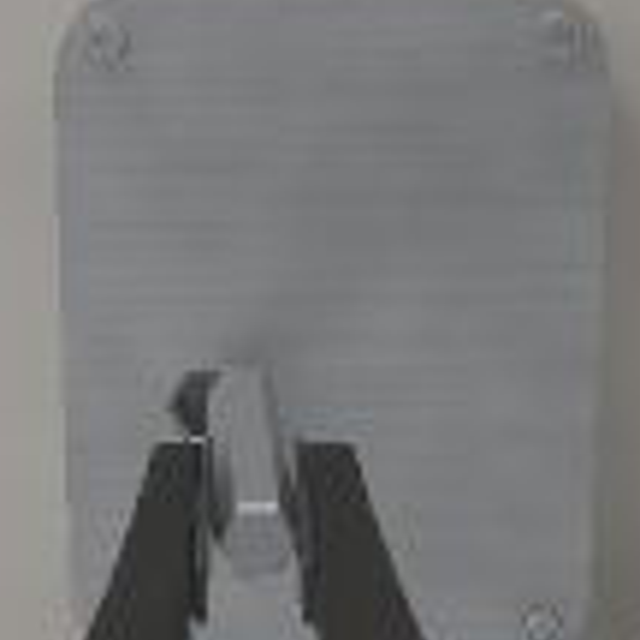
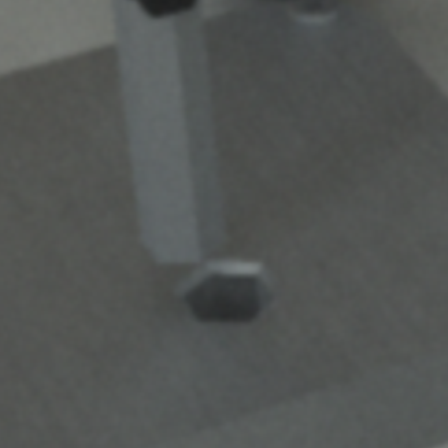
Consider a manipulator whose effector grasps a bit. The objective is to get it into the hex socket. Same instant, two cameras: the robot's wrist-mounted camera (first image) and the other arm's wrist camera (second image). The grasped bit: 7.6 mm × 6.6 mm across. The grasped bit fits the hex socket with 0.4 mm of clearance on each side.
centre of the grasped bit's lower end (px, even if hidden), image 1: (241, 395)
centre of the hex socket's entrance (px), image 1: (209, 408)
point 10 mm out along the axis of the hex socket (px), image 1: (205, 434)
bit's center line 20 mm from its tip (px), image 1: (247, 451)
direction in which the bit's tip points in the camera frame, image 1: [-0.02, -0.26, 0.97]
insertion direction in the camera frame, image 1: [0.04, -0.25, 0.97]
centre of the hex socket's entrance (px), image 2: (228, 291)
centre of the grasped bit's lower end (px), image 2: (184, 245)
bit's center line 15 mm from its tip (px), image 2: (167, 99)
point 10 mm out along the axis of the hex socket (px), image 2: (220, 200)
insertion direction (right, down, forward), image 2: [0.01, 0.73, 0.68]
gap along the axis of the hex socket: 4 mm
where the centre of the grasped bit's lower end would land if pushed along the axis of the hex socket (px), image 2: (187, 277)
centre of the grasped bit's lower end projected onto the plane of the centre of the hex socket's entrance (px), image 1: (242, 387)
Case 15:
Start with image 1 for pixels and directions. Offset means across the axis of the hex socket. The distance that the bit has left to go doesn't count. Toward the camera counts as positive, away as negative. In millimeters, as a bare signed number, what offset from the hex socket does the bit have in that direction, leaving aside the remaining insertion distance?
3
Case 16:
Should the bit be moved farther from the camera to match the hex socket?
Yes
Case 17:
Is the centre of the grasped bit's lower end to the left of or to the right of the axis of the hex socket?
right
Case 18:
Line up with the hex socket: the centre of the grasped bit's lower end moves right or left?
left
